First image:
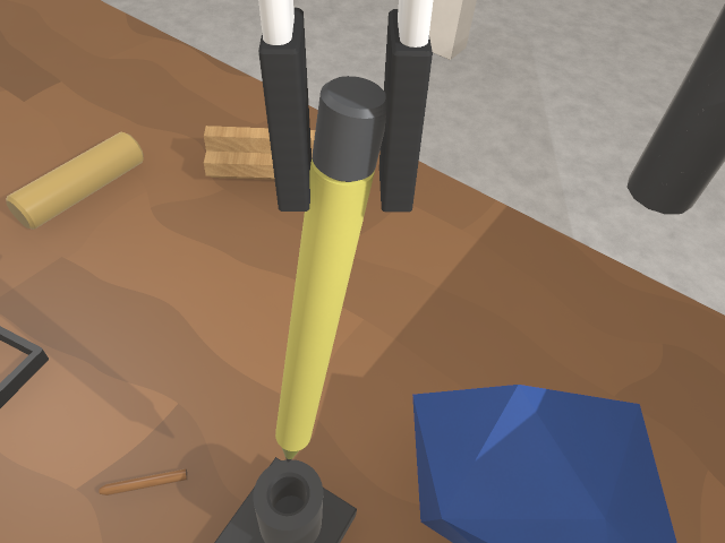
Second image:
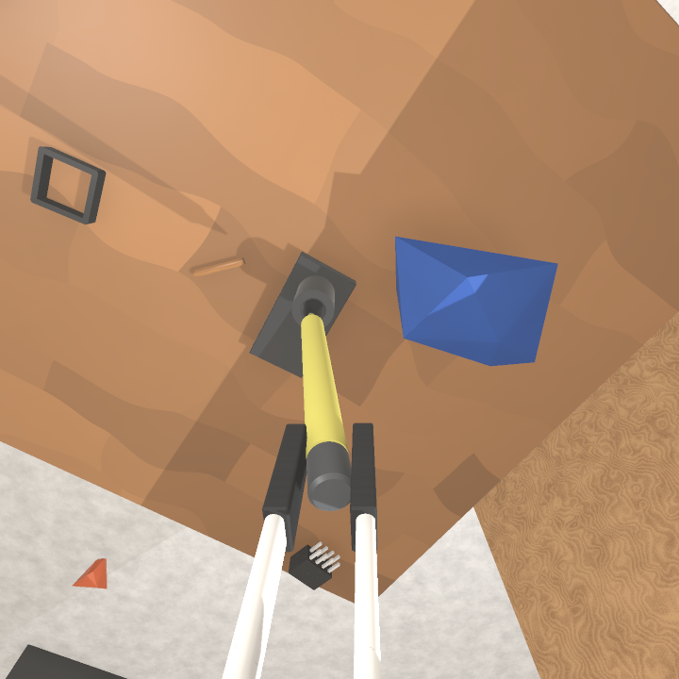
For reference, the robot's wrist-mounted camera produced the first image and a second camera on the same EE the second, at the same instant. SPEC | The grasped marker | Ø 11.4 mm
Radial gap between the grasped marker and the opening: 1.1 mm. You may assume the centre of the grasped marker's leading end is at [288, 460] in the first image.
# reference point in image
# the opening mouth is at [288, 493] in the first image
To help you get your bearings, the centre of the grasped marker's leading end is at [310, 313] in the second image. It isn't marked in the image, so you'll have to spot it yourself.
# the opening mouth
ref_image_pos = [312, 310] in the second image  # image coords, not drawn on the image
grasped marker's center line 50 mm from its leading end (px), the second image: [314, 345]
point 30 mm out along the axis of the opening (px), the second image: [309, 328]

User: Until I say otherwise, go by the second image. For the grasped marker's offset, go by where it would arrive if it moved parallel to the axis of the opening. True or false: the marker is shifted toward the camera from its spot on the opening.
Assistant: True

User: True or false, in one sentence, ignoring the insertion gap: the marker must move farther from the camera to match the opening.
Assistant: True, it must move farther from the camera.
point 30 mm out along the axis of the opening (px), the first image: [285, 463]
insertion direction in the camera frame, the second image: [-0.02, -0.39, 0.92]
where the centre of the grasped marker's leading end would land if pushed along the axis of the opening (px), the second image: [312, 302]
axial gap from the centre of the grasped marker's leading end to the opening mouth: 19 mm
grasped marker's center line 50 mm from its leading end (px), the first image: [301, 390]

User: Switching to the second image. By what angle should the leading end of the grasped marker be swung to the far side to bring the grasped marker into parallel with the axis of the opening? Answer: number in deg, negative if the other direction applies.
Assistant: -3

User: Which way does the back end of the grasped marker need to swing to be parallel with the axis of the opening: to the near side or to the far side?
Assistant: far side
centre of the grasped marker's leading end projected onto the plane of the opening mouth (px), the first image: [290, 480]
